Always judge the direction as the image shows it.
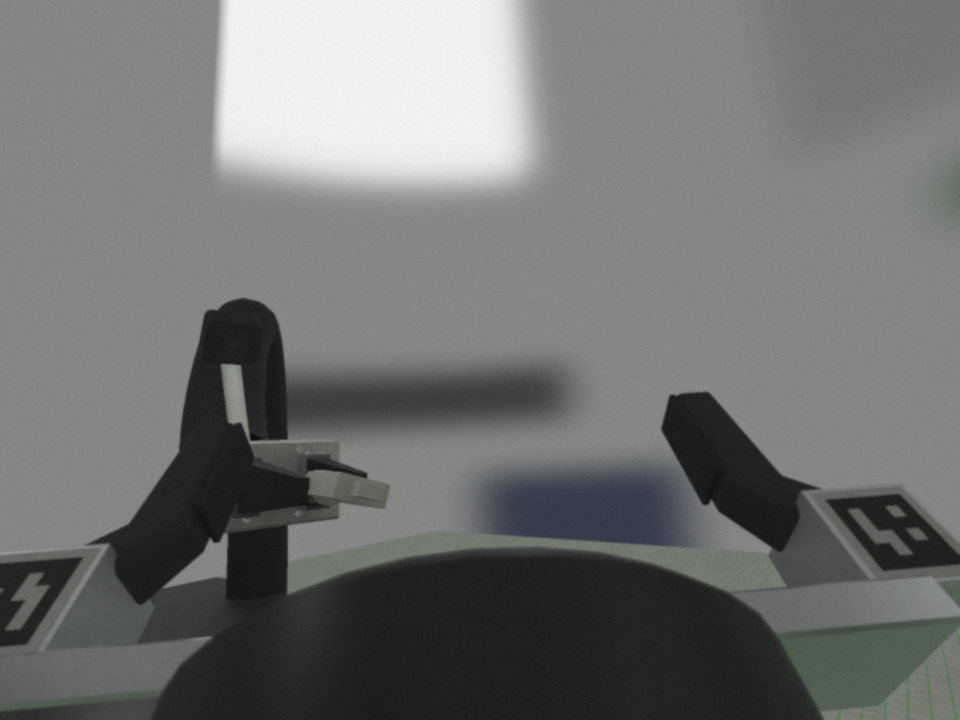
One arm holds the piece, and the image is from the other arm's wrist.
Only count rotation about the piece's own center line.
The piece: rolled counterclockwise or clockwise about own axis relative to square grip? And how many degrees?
clockwise, 17°

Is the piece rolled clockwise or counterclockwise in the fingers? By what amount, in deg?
clockwise, 17°

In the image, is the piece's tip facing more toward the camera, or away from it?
toward
